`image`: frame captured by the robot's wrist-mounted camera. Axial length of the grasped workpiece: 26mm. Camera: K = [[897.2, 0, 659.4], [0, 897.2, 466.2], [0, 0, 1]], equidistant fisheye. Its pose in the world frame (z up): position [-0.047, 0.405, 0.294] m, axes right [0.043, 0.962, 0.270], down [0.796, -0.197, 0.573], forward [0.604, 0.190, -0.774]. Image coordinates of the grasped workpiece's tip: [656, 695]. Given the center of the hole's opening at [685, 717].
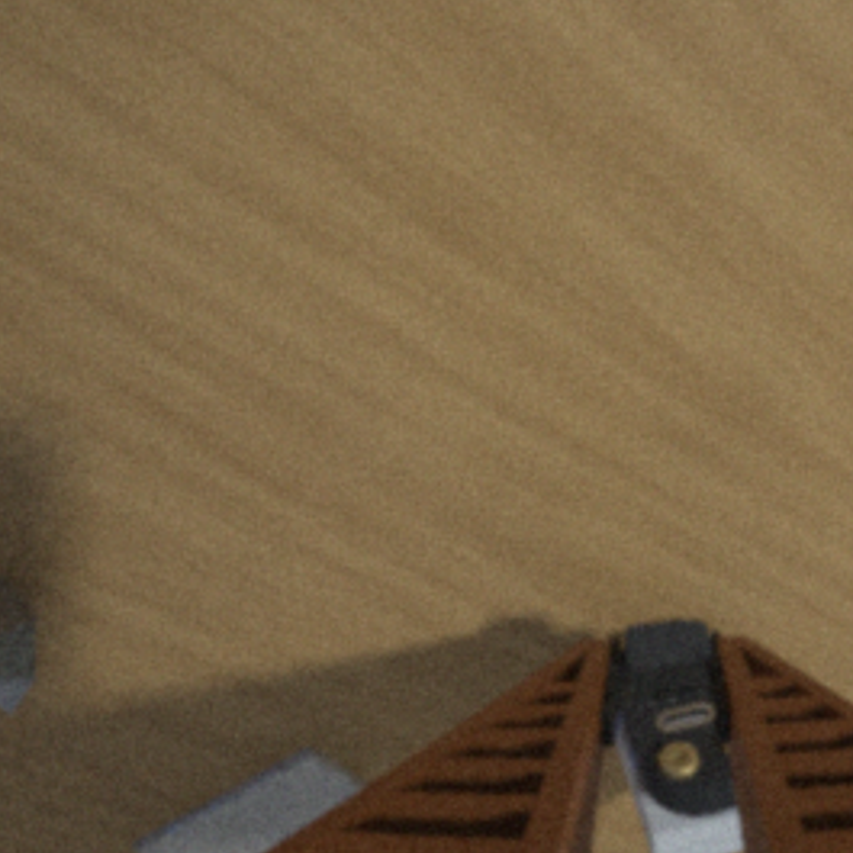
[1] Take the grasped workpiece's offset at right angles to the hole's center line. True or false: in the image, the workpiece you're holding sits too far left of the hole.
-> True
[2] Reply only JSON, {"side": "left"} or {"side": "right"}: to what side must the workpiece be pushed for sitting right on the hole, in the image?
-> {"side": "right"}
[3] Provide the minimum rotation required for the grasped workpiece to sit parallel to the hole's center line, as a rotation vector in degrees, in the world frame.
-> [0, -23, 0]
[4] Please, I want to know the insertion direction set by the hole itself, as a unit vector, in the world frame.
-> [1.00, 0.00, 0.00]
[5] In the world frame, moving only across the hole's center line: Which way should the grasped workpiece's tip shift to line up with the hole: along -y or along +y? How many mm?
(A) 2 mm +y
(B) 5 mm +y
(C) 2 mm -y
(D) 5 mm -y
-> B
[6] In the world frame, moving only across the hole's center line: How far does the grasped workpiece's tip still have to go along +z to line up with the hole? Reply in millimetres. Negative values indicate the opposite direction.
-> 0
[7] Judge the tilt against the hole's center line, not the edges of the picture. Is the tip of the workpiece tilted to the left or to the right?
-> The tip is tilted to the left.
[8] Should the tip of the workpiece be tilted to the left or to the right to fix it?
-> The tip should be tilted to the right.
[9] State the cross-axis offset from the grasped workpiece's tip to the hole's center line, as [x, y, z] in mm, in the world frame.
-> [0.0, 4.7, 0.3]
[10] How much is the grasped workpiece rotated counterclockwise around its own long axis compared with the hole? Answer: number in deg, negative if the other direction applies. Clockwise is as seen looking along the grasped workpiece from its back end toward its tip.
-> -9
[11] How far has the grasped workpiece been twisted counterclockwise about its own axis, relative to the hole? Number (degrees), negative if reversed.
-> -9
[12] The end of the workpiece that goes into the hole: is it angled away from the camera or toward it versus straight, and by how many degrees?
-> Away from the camera, 22°
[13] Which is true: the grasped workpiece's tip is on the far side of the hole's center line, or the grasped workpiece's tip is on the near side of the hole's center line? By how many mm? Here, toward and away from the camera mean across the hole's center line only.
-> Near side, 1 mm
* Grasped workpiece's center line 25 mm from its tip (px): [668, 644]
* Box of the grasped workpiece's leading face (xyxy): [631, 687, 681, 704]
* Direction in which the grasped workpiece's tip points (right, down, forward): [-0.07, 0.51, 0.86]
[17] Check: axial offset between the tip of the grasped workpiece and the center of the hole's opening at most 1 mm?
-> No
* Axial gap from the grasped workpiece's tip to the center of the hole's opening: 8 mm
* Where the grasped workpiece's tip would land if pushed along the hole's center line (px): [658, 722]
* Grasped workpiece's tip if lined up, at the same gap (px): [684, 690]
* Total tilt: 23°
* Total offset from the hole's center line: 5 mm
